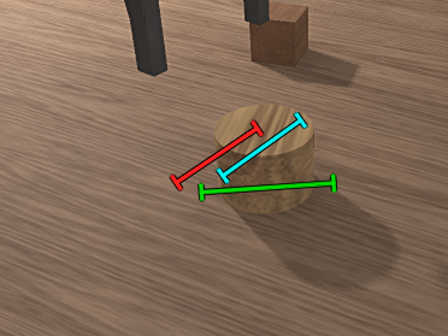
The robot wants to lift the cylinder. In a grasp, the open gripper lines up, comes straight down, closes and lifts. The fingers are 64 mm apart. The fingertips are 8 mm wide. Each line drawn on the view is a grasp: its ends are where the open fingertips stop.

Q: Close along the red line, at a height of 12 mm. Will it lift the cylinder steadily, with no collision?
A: No.
